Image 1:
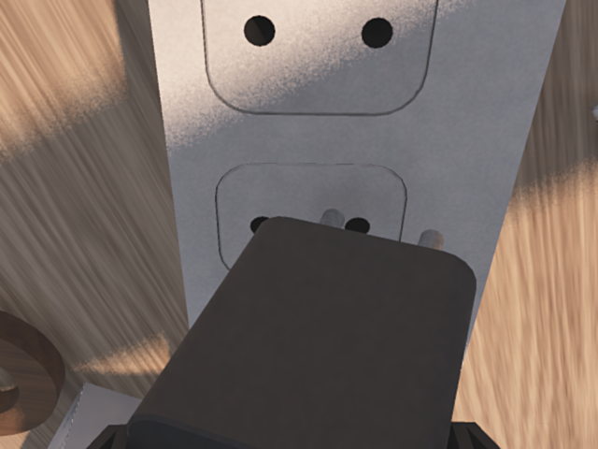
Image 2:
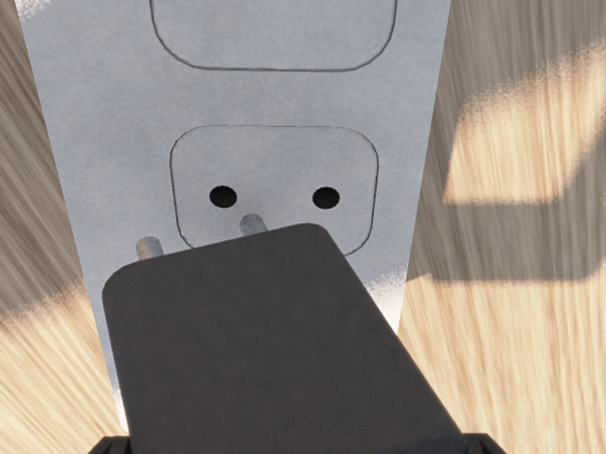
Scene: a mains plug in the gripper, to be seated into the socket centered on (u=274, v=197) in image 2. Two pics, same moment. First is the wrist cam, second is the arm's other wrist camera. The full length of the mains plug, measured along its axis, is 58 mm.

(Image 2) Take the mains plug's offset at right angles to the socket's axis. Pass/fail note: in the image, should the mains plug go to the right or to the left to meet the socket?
To the right
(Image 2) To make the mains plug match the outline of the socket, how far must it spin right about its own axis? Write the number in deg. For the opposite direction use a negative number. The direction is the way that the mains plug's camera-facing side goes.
1
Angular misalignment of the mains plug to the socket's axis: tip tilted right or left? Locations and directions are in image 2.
left
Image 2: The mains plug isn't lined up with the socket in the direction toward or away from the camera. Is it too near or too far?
Too far
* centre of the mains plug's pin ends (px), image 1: (382, 226)
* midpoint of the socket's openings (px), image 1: (310, 227)
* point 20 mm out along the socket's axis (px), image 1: (313, 297)
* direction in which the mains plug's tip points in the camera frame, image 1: [0.34, -0.57, 0.75]
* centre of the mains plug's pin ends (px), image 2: (199, 232)
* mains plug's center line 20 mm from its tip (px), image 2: (230, 305)
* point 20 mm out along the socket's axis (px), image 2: (272, 269)
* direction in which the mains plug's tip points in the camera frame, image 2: [-0.36, -0.58, 0.73]
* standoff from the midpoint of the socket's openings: 0.005 m
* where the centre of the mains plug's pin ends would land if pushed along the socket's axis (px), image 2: (203, 215)
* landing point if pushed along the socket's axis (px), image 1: (379, 210)
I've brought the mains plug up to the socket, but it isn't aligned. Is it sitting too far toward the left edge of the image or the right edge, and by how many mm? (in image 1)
The right edge, 14 mm
